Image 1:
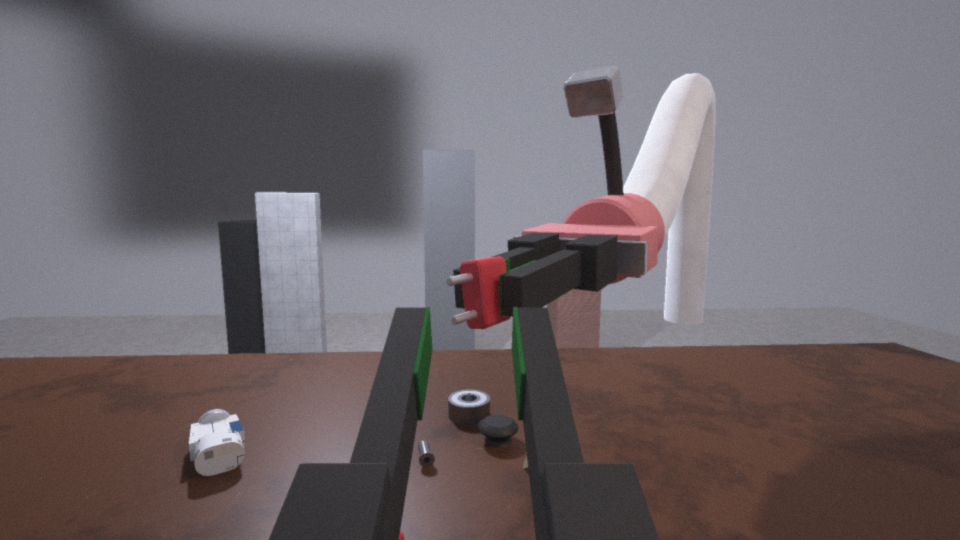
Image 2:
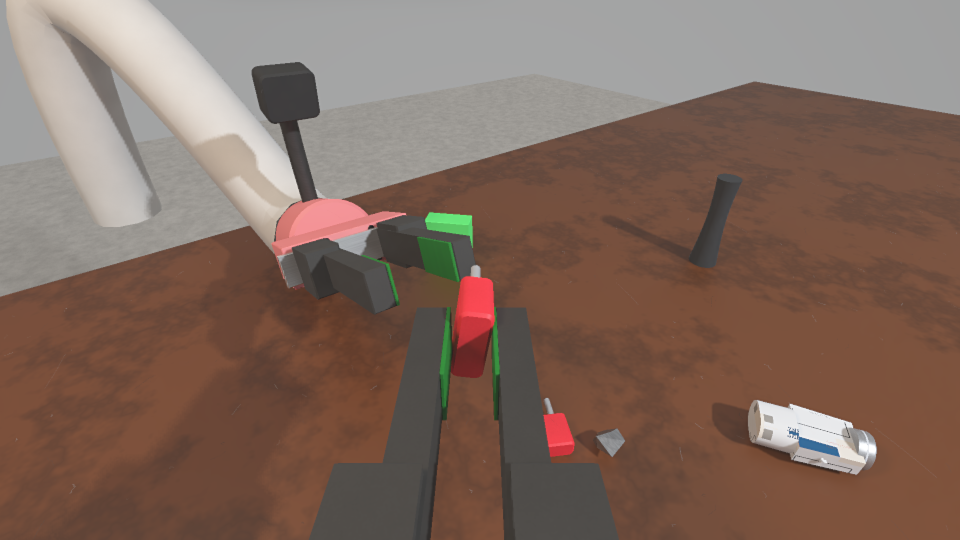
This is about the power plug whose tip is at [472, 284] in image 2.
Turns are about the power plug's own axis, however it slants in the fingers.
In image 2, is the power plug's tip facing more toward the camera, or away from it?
away

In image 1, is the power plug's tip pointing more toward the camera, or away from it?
toward

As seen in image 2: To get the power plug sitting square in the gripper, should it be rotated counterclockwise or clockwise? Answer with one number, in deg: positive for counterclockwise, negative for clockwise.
+8

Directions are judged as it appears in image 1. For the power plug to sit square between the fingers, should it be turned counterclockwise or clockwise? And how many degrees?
8 deg clockwise
